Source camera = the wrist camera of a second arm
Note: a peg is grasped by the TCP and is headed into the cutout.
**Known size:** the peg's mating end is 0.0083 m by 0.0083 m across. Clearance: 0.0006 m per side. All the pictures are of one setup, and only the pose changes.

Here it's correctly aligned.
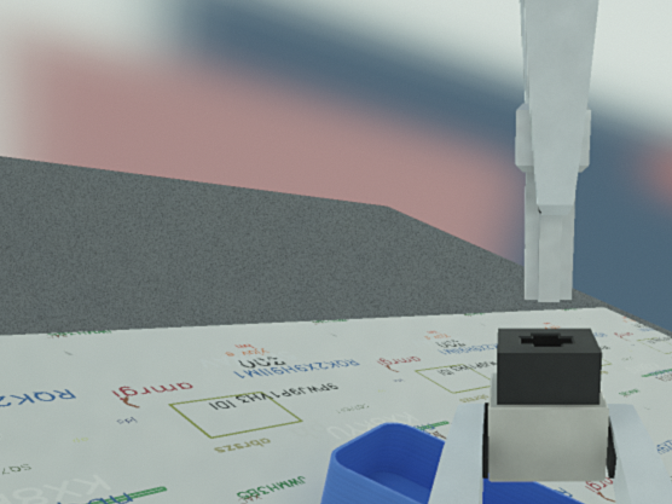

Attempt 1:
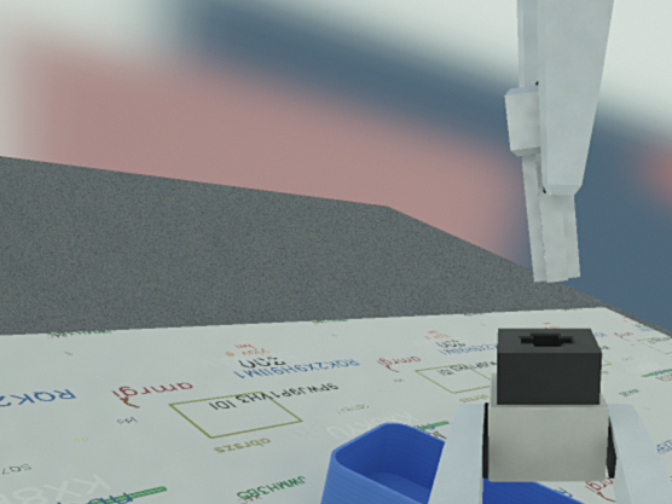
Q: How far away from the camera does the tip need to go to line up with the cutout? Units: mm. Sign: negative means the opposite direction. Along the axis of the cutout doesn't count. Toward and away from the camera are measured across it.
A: -3

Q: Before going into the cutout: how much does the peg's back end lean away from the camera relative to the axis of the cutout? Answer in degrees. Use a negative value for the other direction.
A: 0

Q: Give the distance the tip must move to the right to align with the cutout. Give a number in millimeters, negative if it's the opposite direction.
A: -2
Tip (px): (556, 277)
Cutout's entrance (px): (546, 339)
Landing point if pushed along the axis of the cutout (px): (555, 335)

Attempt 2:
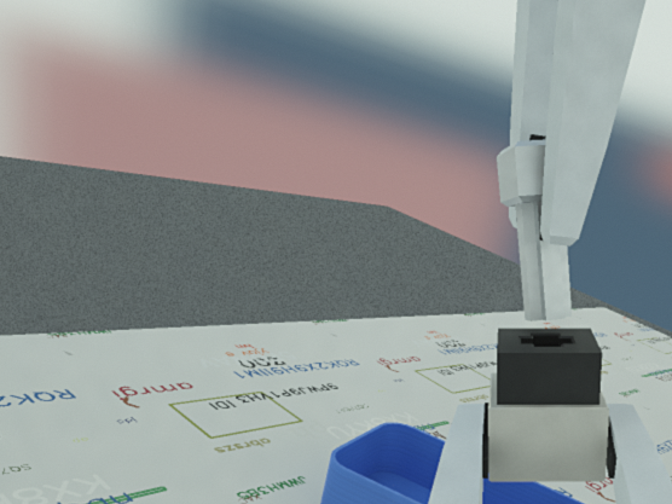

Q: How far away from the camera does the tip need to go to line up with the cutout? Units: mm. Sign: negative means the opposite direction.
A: -8

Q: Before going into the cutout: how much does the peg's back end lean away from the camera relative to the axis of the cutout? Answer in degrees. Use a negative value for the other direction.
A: 7

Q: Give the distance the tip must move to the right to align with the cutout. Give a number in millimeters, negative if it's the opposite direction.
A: 0
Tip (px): (548, 318)
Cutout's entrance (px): (546, 339)
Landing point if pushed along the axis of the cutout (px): (548, 329)

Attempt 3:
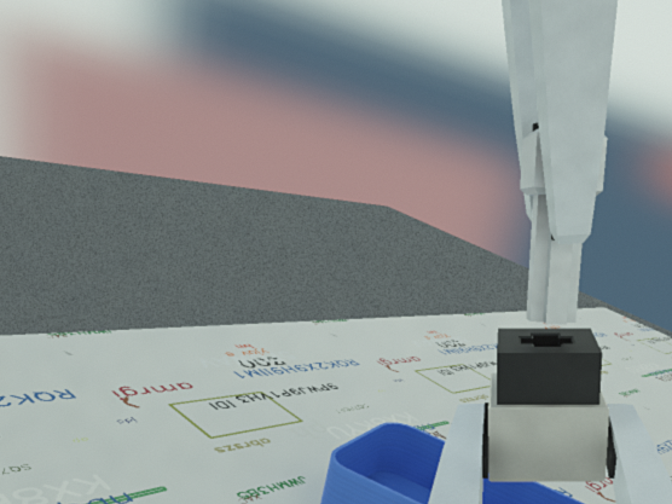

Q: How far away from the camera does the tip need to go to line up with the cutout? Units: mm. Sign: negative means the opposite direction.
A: 1

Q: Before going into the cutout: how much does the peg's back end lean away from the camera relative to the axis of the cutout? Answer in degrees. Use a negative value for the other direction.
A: 5

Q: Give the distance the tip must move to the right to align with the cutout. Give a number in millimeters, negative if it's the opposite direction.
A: -1
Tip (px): (550, 320)
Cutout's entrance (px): (546, 339)
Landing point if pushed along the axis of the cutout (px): (550, 341)

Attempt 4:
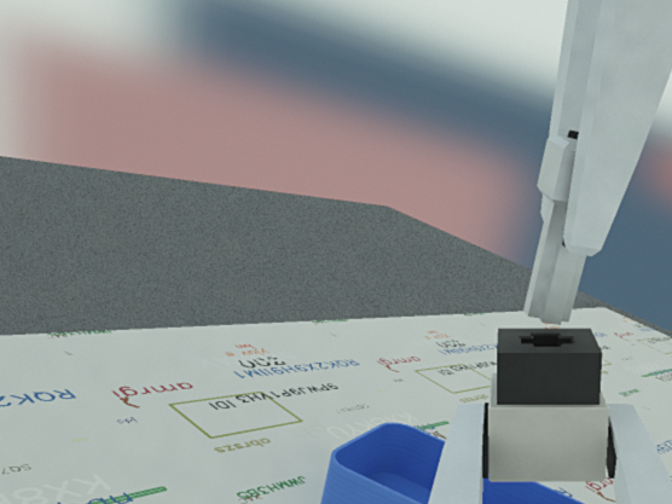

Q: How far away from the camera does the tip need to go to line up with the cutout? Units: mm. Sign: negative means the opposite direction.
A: -8

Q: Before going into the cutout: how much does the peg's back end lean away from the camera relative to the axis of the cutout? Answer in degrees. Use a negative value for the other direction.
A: -5

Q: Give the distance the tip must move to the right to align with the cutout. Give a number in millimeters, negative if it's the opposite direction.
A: 0
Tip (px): (546, 316)
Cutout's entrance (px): (546, 339)
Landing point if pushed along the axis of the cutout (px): (545, 329)

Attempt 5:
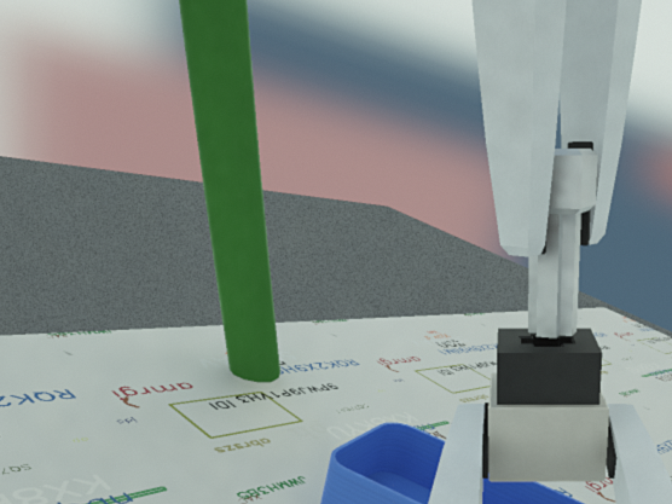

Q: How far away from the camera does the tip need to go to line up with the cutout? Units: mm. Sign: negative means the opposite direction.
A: -1

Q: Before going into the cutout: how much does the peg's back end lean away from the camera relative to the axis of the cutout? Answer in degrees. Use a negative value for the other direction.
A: 0

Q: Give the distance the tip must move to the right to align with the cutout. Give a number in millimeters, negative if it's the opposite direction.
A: -1
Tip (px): (552, 332)
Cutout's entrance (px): (546, 339)
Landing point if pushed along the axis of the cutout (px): (552, 337)

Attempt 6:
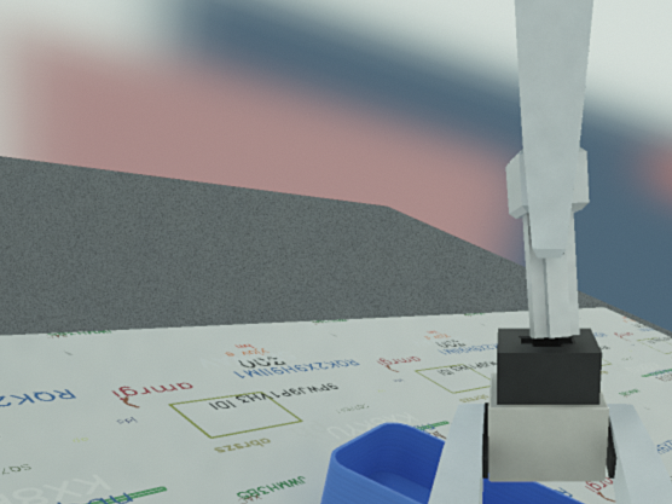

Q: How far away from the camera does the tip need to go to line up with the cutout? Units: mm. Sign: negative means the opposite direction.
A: 1

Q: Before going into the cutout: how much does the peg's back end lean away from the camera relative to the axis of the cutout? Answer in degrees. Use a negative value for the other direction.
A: 10

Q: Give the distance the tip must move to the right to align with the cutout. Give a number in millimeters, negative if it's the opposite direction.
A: -1
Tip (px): (554, 335)
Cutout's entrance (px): (546, 339)
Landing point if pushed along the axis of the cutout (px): (554, 341)

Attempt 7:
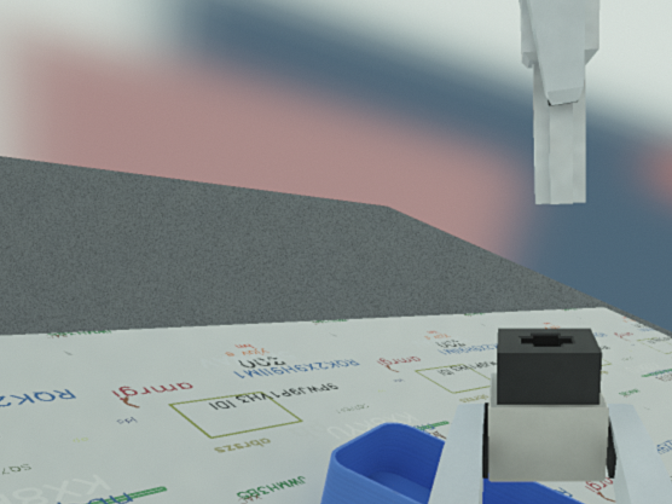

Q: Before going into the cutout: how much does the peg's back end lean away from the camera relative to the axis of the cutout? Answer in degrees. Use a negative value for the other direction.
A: 1

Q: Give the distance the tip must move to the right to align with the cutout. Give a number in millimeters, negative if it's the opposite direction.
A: -2
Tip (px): (559, 202)
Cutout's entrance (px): (546, 339)
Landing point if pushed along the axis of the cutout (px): (556, 339)
